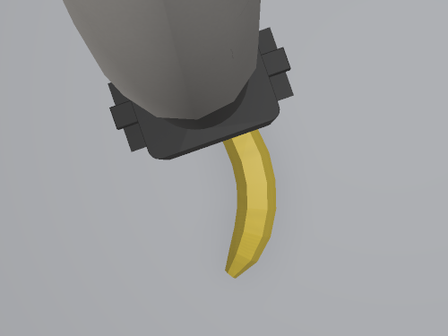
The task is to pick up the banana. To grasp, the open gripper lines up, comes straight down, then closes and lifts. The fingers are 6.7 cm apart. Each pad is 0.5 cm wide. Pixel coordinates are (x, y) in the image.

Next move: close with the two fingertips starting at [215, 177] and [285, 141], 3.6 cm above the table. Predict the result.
The fingers miss it, and close on air.
